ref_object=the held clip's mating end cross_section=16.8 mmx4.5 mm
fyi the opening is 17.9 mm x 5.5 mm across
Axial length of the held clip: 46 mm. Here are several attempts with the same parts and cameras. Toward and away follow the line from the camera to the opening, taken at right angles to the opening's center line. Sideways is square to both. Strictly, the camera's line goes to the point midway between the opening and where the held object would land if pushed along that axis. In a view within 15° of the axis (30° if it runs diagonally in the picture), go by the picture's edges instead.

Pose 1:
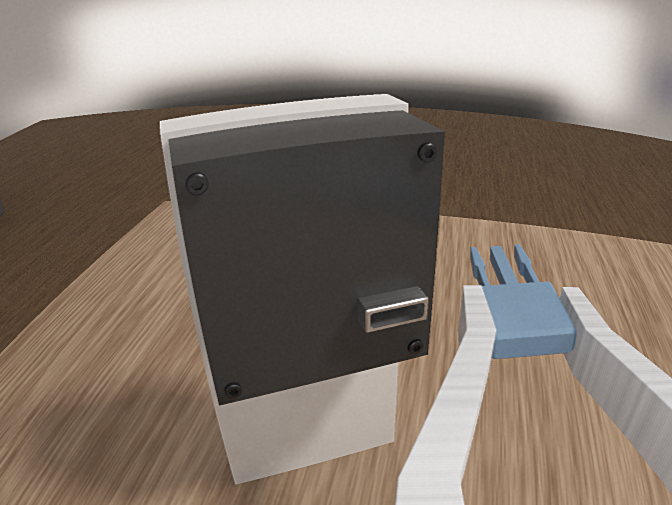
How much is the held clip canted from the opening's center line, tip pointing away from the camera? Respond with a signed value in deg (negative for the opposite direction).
14
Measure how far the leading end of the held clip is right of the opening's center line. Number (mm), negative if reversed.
34
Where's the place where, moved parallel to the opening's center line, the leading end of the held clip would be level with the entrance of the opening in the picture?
(486, 245)
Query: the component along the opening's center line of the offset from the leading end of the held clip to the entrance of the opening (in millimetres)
5

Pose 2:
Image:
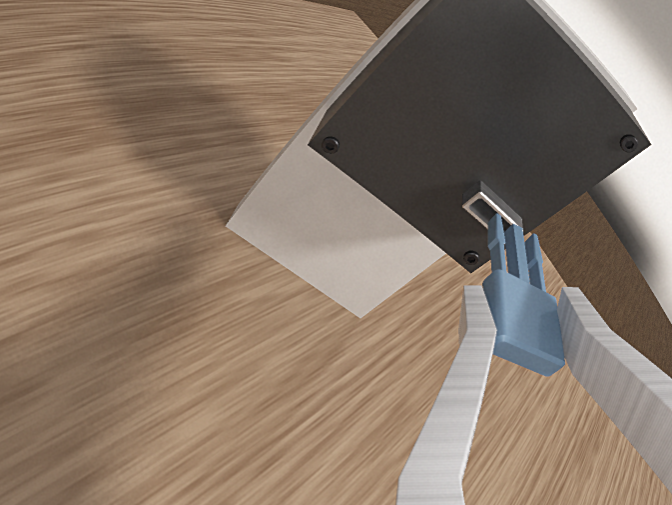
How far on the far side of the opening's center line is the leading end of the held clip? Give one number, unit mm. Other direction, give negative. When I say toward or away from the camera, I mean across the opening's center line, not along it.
-5
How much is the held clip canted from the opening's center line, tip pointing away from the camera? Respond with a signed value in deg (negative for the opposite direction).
-6
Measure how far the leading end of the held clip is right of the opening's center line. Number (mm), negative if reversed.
6
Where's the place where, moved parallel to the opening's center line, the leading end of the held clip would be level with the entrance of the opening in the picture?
(510, 205)
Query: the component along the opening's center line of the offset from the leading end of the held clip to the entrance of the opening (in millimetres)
13

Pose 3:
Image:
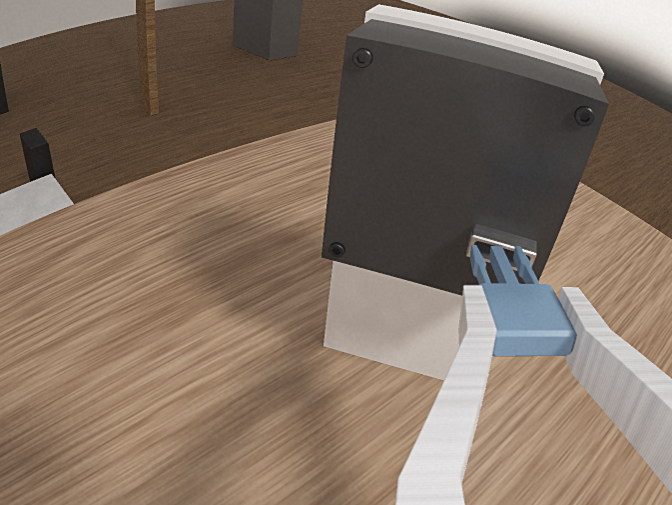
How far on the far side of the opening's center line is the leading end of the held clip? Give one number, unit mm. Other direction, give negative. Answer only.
-3
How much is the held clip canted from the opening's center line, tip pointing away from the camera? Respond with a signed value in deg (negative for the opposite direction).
7
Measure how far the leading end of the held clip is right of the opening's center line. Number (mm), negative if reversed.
-2
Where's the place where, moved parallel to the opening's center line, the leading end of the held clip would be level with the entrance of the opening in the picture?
(495, 247)
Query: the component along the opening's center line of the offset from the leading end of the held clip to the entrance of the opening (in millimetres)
2

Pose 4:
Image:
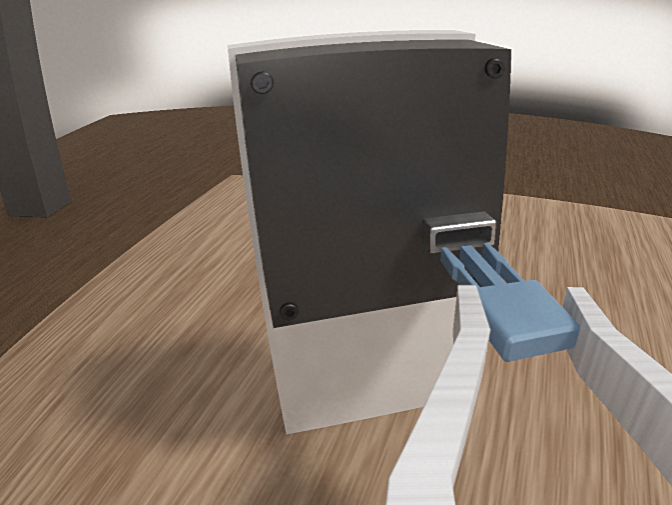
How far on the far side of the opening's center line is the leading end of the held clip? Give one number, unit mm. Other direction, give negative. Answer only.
4
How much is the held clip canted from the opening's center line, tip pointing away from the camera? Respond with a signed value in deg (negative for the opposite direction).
-2
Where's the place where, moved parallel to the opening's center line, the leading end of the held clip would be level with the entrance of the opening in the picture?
(464, 251)
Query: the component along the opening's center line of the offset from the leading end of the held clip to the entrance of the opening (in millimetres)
0

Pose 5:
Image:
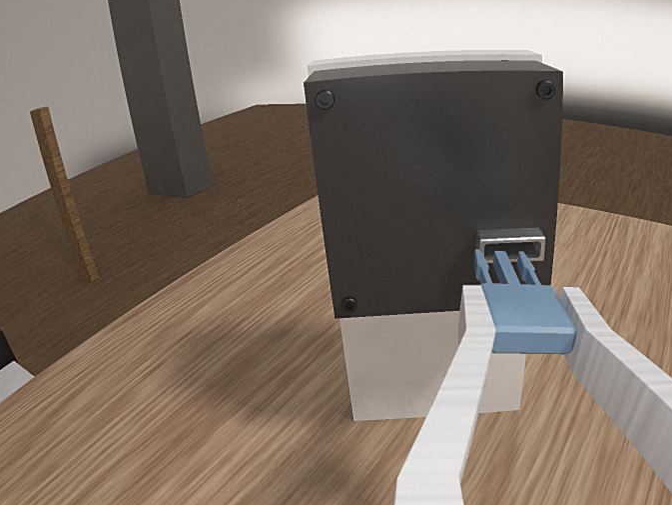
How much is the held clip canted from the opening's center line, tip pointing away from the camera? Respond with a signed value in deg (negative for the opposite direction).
2
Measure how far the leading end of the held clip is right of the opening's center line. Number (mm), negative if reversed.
-5
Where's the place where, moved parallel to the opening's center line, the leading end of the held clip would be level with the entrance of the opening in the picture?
(497, 254)
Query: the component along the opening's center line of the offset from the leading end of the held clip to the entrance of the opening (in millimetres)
2

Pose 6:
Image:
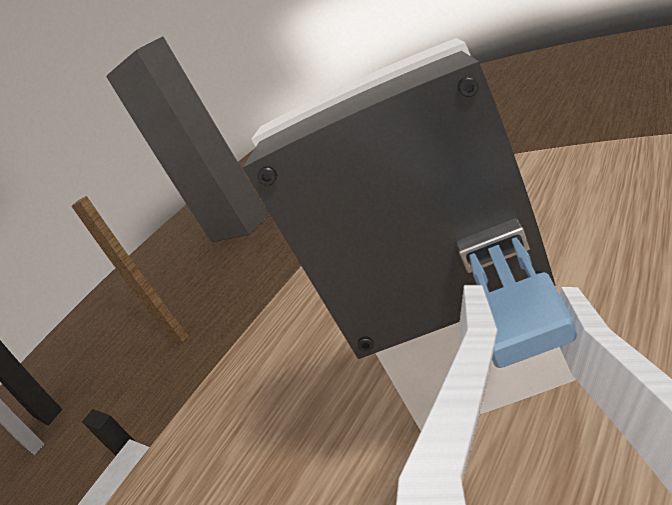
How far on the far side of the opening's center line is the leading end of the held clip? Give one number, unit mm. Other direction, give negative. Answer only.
0
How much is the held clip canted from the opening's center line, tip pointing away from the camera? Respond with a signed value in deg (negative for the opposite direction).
0
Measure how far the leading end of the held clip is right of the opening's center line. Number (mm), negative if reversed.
0
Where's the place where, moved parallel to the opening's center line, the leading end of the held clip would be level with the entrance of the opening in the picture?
(494, 250)
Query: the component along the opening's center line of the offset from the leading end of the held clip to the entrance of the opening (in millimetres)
1
